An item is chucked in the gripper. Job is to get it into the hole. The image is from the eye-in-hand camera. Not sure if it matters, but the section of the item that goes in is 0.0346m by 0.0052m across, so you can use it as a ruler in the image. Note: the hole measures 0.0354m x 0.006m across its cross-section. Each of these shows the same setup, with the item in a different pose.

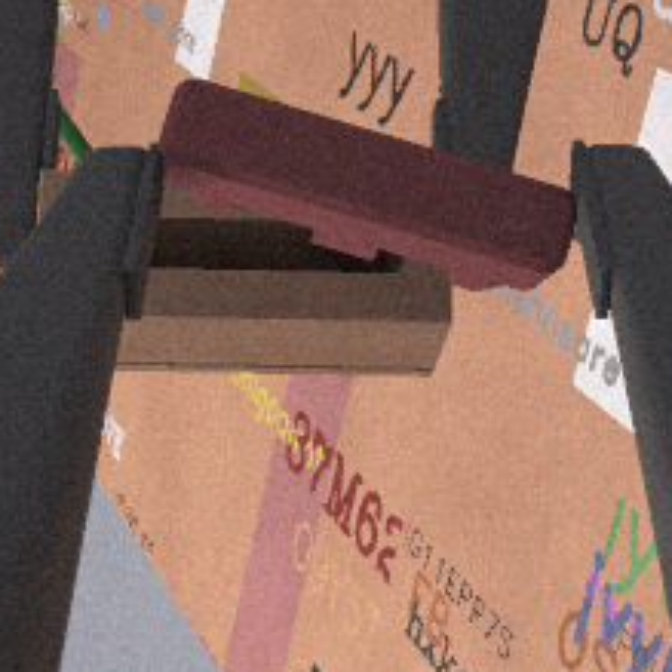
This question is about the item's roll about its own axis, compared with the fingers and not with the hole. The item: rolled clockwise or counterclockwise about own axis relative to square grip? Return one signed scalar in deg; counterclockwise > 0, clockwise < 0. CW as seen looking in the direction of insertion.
-16
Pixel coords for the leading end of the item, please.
(347, 229)
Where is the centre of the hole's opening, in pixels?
(244, 244)

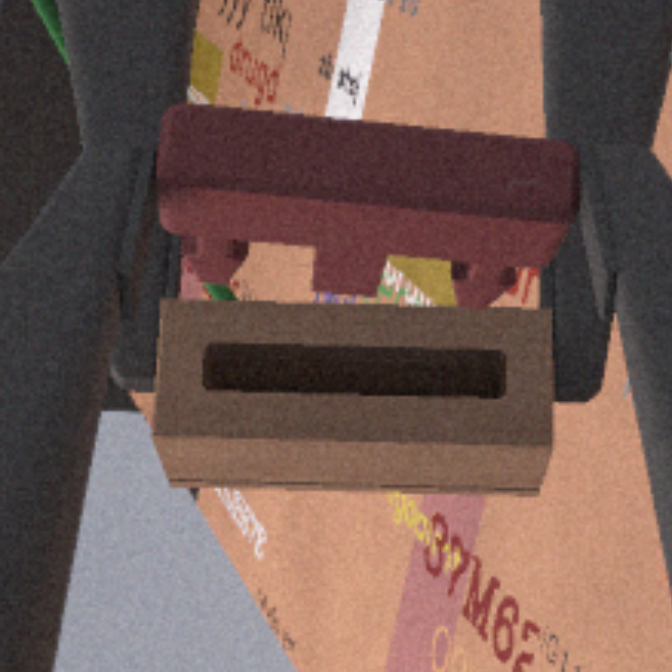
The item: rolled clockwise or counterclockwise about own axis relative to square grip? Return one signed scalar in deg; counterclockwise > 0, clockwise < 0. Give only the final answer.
-4
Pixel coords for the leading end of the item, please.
(345, 273)
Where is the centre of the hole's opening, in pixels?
(354, 370)

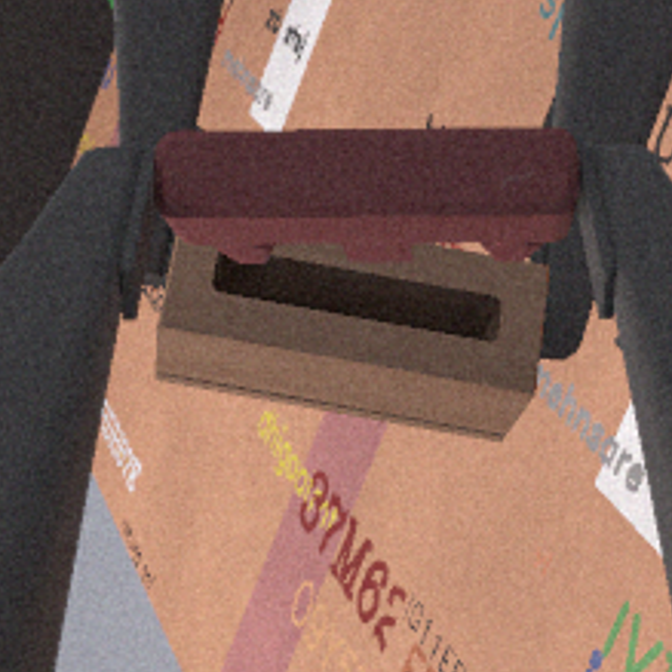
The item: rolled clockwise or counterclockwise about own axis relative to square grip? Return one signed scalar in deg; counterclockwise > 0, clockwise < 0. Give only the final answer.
0
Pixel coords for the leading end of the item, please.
(381, 239)
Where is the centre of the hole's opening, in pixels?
(358, 294)

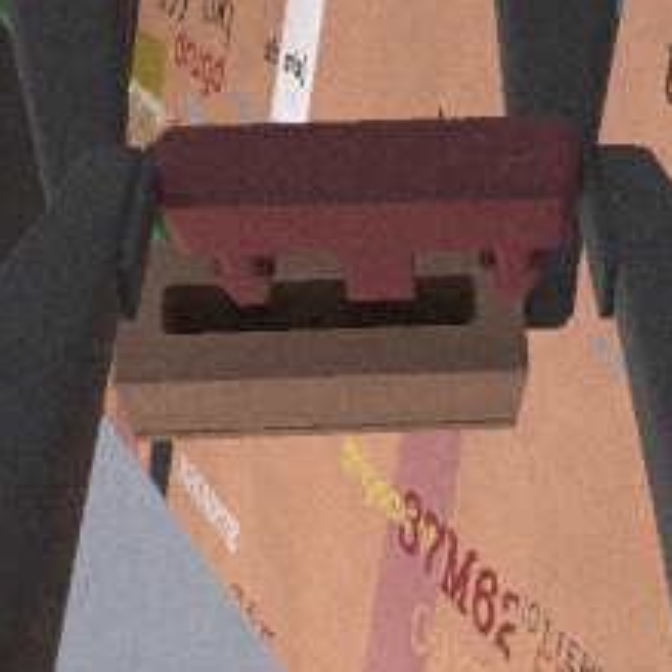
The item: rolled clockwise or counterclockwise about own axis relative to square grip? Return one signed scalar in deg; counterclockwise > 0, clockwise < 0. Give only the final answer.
0
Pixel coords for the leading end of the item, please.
(381, 278)
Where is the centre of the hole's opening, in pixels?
(319, 304)

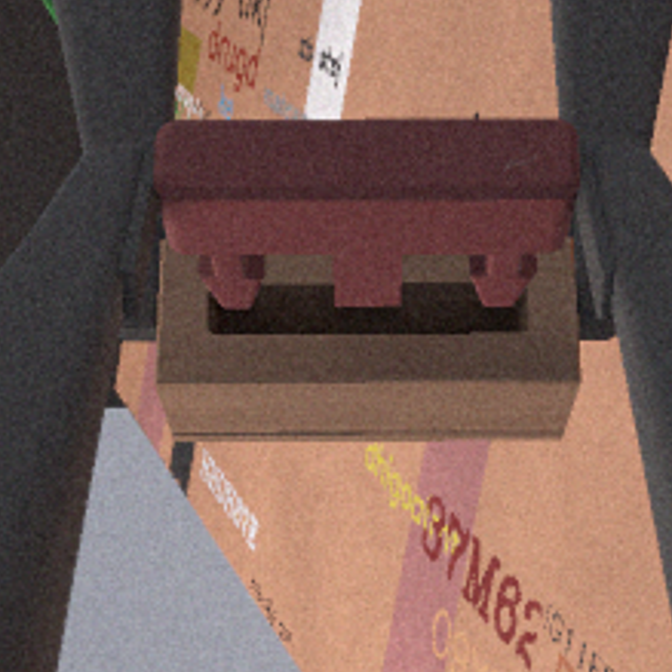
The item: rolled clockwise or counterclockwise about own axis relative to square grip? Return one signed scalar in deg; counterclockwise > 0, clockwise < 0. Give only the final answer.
0
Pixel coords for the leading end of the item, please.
(367, 284)
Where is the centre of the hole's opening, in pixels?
(367, 308)
